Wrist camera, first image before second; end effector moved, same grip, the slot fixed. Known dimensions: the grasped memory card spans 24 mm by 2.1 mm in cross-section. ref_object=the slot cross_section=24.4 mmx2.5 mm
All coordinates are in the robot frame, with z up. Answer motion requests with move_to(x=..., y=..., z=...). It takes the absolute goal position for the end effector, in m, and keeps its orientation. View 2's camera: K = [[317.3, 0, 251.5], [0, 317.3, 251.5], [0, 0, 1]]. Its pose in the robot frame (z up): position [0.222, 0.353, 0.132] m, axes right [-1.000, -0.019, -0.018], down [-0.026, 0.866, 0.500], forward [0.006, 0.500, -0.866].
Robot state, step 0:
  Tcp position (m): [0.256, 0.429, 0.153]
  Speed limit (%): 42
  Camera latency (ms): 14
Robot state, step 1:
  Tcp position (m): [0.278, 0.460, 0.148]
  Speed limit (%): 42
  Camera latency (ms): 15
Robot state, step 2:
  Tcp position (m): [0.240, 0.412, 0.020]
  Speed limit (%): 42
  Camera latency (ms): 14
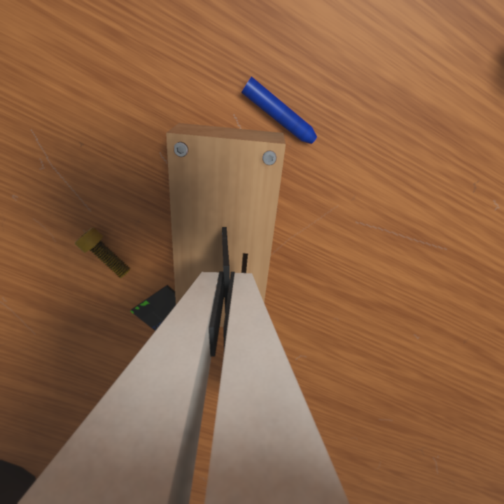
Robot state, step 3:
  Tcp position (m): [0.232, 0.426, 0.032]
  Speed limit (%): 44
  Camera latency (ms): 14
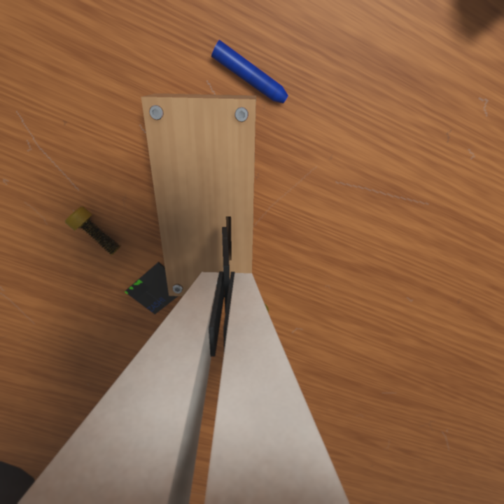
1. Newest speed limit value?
44%
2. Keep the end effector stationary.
move_to(x=0.232, y=0.426, z=0.032)
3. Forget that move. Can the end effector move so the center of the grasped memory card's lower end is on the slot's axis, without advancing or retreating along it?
move_to(x=0.231, y=0.427, z=0.032)
